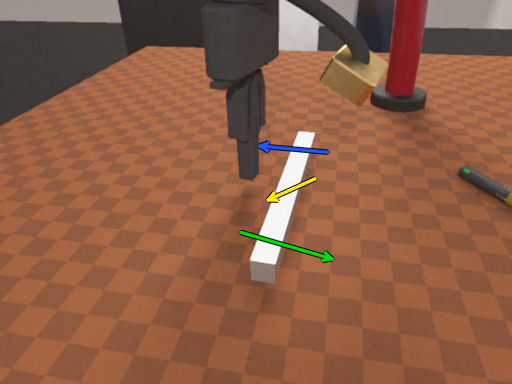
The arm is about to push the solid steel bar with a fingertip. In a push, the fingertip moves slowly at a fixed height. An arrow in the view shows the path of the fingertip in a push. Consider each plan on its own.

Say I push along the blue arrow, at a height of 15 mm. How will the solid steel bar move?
It slides, and turns counterclockwise by about 25° (seen from above).

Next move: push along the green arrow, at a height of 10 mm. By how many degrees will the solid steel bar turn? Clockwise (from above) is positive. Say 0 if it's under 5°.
-26
